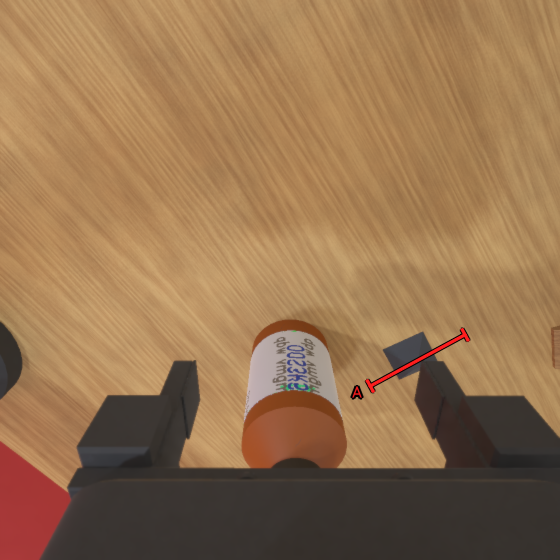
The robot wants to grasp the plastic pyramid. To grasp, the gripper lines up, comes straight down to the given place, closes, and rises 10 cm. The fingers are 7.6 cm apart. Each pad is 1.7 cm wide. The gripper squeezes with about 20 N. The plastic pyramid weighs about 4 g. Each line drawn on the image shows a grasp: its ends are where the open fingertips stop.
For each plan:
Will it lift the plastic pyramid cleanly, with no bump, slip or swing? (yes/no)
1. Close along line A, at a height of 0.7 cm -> no
